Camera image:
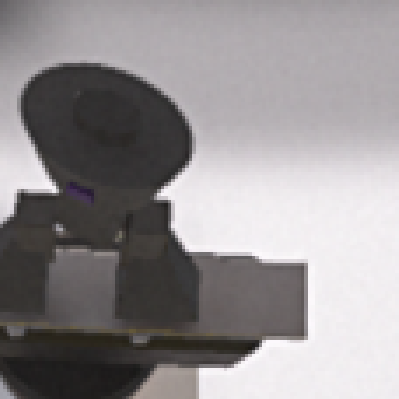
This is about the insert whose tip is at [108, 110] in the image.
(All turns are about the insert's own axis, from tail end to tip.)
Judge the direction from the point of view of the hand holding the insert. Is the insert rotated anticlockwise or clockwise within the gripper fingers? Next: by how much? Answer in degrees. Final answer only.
Anticlockwise, 20°
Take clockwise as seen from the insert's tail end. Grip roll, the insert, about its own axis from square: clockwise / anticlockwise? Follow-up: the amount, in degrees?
Anticlockwise, 20°
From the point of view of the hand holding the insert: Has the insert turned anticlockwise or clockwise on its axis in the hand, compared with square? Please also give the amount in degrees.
Anticlockwise, 20°
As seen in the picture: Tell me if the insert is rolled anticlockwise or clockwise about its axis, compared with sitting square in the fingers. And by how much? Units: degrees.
Clockwise, 20°
